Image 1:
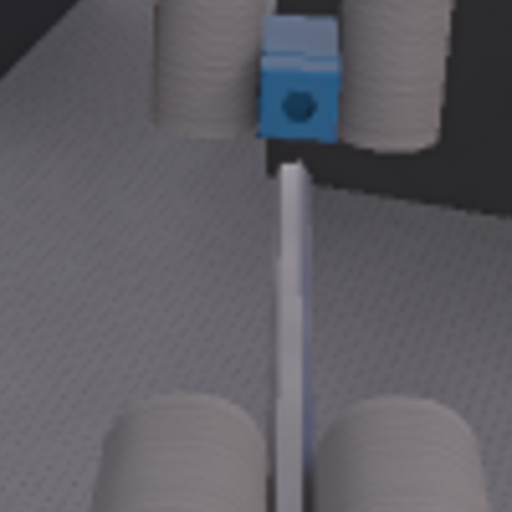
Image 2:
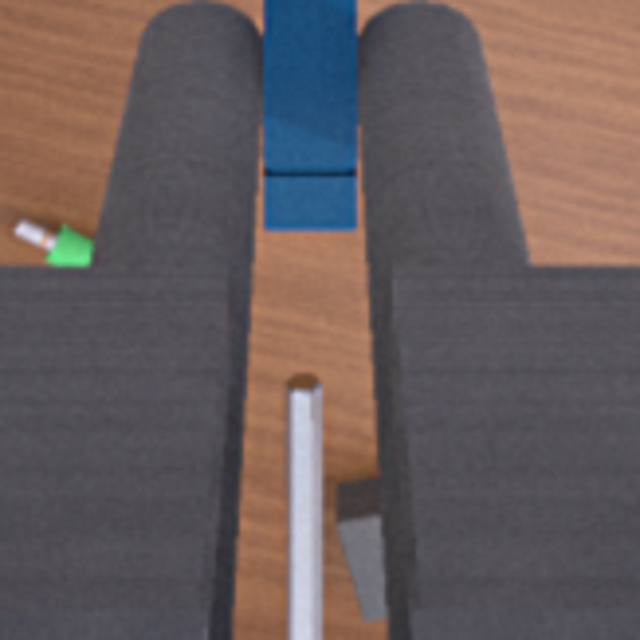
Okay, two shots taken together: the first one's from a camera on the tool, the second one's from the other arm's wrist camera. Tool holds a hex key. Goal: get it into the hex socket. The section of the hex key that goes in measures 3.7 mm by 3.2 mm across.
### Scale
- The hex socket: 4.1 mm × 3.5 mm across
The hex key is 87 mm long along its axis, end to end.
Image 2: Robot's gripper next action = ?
Tilt the hex key's back end 3° toward the camera, pivoting on its tip. Twist it 7° clockwise, as seen from its back end. Shift the hex key 0.6 mm right and 1.7 mm toward the camera. Then slide it straight in.

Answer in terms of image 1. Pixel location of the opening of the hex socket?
[298, 106]

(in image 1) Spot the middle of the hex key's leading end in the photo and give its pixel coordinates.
[292, 176]

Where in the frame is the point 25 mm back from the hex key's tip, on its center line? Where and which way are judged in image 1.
[291, 285]

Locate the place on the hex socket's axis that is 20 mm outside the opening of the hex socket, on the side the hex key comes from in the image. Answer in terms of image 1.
[299, 167]

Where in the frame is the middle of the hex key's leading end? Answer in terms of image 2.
[303, 381]

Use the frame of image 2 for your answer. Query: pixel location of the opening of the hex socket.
[310, 213]

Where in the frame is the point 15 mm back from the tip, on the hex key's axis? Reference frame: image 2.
[304, 516]

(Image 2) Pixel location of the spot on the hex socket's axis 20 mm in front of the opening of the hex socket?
[310, 408]

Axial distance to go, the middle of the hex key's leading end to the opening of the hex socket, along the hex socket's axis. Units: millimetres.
18.2 mm

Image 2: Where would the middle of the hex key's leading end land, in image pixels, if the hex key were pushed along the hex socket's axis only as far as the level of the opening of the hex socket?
[303, 205]

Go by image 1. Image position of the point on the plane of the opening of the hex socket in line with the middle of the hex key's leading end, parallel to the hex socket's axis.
[292, 120]
